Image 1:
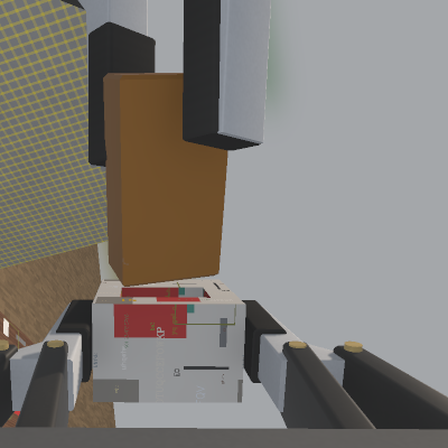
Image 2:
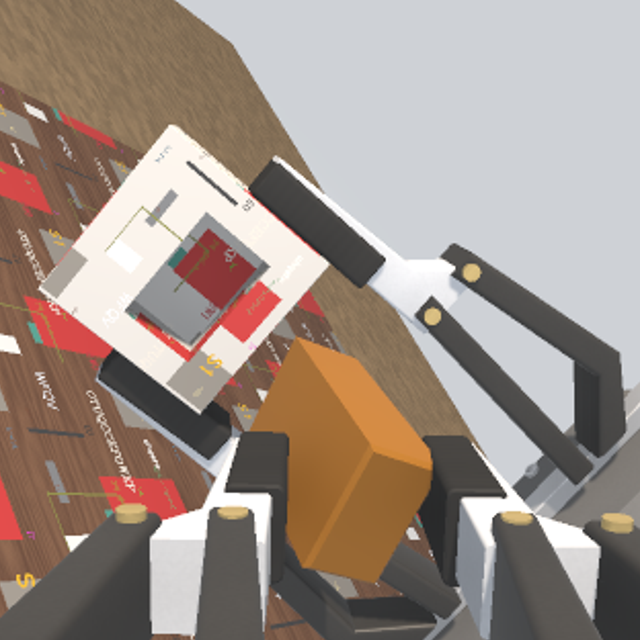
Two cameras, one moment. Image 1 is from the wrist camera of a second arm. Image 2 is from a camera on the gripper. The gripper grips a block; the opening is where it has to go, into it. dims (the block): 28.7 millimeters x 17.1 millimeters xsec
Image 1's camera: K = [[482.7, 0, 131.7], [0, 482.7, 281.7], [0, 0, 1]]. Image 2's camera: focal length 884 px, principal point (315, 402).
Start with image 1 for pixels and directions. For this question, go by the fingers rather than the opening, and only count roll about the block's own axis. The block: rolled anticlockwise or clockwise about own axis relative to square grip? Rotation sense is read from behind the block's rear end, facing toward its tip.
Clockwise
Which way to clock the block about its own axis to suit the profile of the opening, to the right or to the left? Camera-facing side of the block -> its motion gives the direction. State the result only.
Left
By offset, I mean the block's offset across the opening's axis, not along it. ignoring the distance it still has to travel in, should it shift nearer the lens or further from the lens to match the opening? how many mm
further from the lens, 34.7 mm
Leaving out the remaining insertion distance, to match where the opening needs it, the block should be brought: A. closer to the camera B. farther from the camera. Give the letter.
B
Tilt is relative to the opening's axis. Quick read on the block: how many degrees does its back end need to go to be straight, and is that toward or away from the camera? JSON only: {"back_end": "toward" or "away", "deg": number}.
{"back_end": "away", "deg": 15}
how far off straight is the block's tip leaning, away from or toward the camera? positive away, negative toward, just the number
+15°
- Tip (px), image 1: (162, 271)
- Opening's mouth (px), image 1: (163, 292)
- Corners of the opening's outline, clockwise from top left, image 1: (121, 287), (202, 287), (210, 297), (120, 297)
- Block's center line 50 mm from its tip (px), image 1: (166, 91)
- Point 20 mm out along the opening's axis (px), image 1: (164, 238)
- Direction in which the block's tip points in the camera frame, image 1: [0.01, 0.91, 0.42]
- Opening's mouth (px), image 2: (197, 288)
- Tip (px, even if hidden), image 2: (299, 397)
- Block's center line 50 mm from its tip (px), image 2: (367, 508)
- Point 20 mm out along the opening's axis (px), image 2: (194, 303)
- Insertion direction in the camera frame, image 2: [-0.09, -0.29, 0.95]
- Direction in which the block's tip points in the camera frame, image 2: [-0.28, -0.44, 0.85]
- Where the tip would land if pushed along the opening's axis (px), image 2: (295, 383)
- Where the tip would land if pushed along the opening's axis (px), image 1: (161, 313)
